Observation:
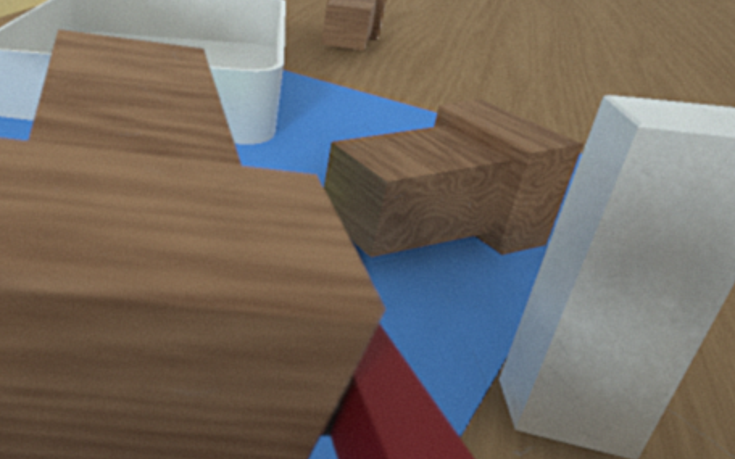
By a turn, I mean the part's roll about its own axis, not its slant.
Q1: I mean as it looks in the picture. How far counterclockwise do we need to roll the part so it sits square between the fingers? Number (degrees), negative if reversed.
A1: 8
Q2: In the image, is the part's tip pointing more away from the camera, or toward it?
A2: away
